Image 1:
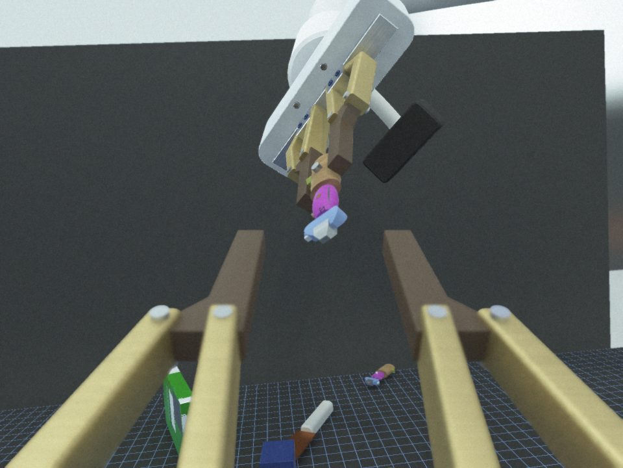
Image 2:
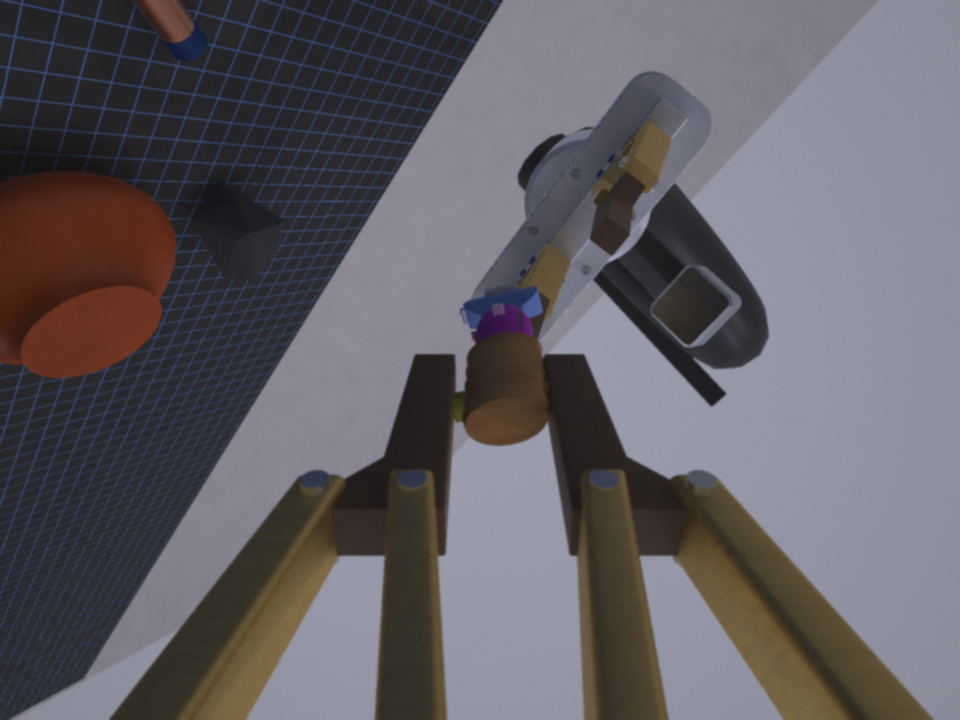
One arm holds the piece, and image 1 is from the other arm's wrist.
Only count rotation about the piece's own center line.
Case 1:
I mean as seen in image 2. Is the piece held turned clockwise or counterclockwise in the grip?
counterclockwise

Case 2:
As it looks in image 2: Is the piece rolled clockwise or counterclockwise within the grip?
counterclockwise
